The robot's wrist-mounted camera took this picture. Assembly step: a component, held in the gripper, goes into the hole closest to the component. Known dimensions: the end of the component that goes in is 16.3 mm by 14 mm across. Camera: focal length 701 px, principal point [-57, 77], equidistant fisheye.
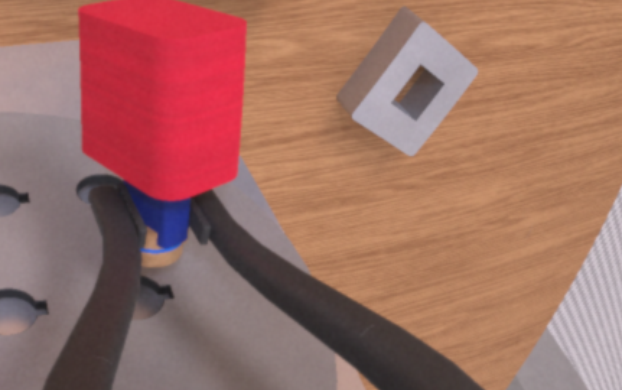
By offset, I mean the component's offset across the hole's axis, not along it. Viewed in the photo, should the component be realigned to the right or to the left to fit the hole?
Left
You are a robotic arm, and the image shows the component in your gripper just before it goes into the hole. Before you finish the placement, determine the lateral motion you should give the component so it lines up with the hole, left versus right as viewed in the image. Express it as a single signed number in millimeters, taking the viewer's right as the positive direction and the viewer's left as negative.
-3.1 mm
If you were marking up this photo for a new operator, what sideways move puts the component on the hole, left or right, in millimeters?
Left, 3.1 mm
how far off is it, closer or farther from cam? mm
farther, 2.7 mm
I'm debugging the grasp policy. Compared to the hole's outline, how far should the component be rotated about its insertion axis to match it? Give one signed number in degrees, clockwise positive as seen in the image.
23°
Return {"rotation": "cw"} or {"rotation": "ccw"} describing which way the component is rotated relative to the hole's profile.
{"rotation": "ccw"}
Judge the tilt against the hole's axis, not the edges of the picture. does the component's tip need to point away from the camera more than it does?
yes
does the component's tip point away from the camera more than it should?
no
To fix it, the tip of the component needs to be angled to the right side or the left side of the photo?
It needs to be angled to the left side.
